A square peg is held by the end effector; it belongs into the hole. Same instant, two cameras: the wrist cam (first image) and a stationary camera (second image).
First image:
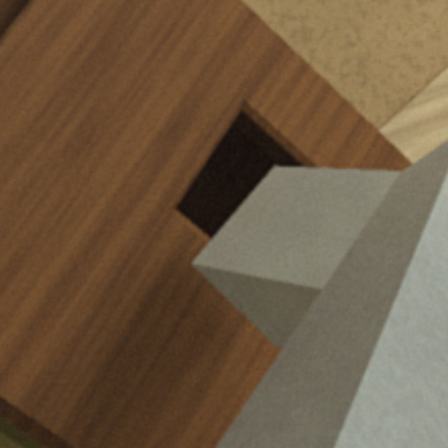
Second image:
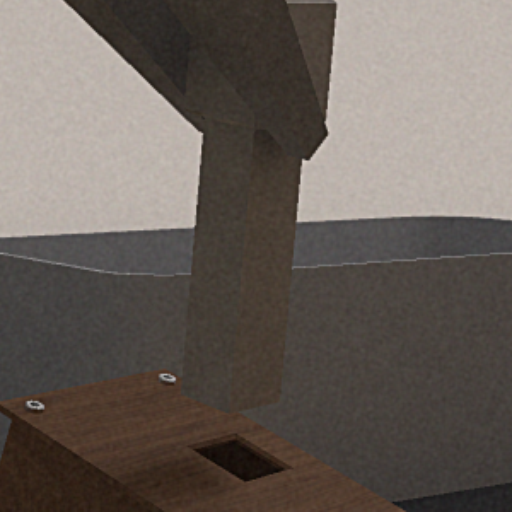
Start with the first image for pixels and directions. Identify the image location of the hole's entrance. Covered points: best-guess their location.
[251, 191]
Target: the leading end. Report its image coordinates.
[275, 255]
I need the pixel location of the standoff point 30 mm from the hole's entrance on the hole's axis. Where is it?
[399, 215]
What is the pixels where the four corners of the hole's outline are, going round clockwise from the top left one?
[244, 109], [318, 175], [257, 274], [178, 209]
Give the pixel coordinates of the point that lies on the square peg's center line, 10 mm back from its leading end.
[310, 260]
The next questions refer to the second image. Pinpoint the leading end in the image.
[230, 398]
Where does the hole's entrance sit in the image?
[240, 457]
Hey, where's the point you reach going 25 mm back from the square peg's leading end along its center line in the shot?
[240, 280]
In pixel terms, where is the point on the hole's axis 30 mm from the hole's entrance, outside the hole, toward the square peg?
[279, 327]
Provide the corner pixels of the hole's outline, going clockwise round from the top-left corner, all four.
[191, 447], [236, 435], [287, 466], [244, 479]
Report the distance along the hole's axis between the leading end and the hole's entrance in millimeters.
14.4 mm
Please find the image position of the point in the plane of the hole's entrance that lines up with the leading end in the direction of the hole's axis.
[211, 460]
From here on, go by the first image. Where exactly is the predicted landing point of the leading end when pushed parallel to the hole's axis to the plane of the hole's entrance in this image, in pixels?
[208, 241]
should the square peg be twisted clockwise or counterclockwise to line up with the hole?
counterclockwise
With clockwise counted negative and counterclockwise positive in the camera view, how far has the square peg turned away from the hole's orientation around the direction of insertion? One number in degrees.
-7°
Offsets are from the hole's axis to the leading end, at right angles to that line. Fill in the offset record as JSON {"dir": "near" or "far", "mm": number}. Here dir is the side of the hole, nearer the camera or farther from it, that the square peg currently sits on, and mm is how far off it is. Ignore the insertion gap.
{"dir": "near", "mm": 4.5}
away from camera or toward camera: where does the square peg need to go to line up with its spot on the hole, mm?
away from camera, 4.5 mm
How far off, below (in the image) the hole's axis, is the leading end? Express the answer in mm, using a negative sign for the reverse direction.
6.8
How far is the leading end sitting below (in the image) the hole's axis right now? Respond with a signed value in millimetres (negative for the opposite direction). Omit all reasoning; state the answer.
6.8
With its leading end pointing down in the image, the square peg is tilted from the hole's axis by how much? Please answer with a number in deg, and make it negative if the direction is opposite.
1
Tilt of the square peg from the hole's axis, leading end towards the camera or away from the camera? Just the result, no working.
away
